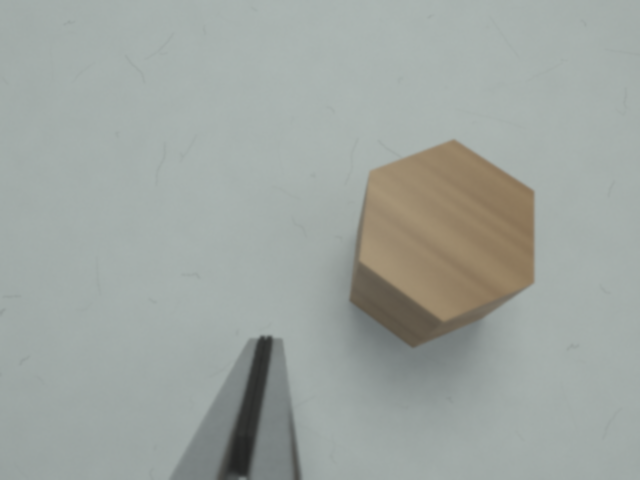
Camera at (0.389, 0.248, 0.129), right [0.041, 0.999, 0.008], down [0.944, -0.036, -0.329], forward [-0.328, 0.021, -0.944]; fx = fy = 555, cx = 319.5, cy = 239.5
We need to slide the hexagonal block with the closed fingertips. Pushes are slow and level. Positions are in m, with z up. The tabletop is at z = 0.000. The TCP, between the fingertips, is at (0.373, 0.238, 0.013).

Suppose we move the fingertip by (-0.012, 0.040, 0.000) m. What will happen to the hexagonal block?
It slides, and turns counterclockwise by about 35° (seen from above).
